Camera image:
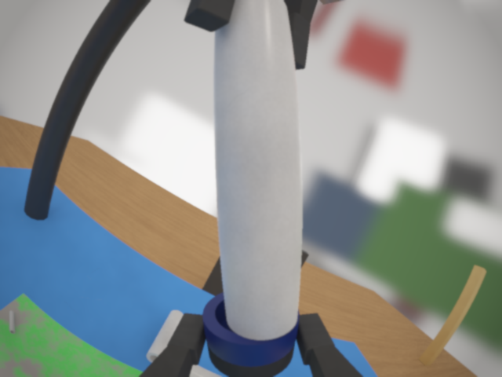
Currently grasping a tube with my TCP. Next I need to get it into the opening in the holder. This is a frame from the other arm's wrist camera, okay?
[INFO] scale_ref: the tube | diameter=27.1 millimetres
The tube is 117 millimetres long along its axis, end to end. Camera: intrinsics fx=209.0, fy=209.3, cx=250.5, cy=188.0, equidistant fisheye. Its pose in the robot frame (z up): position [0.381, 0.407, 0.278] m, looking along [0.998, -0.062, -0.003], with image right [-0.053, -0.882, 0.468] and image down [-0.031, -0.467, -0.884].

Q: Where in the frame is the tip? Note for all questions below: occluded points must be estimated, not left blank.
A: [262, 315]

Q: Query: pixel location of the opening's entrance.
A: [250, 311]

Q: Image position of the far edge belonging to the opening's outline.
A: [251, 292]

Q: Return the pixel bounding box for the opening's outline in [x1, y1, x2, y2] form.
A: [214, 293, 287, 335]

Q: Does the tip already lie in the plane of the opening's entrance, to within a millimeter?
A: Yes

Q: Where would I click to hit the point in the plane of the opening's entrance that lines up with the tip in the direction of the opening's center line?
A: [262, 317]

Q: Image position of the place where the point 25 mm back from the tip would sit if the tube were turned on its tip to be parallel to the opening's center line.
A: [263, 259]

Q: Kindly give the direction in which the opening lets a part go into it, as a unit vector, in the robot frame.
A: [0.04, -0.47, -0.88]

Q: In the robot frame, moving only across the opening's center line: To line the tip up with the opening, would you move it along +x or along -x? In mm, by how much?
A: 4.2 mm +x

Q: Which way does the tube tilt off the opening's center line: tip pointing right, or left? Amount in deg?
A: 2° right

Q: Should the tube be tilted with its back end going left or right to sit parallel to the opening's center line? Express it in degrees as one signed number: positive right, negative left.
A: 2

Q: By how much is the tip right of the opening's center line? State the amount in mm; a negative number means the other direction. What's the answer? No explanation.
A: 4.4

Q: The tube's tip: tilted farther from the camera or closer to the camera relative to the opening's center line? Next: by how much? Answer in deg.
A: 1° farther

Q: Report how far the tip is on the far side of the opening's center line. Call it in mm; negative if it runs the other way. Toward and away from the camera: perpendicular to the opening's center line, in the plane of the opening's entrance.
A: -3.8

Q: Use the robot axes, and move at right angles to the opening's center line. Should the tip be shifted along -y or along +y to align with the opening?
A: +y
